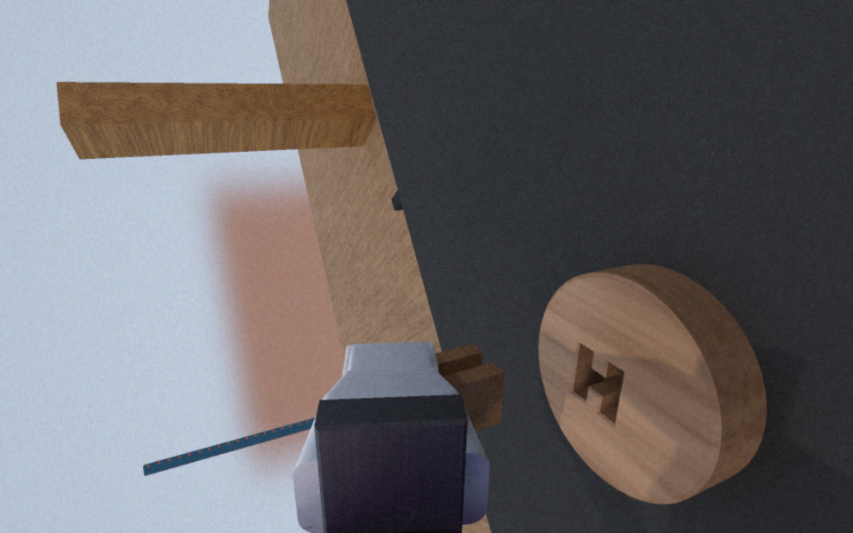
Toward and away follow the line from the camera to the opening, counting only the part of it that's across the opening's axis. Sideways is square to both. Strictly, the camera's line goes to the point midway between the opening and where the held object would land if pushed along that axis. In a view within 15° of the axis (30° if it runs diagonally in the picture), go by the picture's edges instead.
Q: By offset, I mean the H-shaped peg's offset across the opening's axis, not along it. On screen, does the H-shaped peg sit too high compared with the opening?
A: Yes

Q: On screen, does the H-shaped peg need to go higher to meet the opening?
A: No

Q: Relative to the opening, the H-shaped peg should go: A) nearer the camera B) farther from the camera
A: A

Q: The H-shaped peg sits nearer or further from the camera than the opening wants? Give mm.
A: Further, 12.7 mm.

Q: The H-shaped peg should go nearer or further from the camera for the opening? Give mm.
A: Nearer, 12.7 mm.
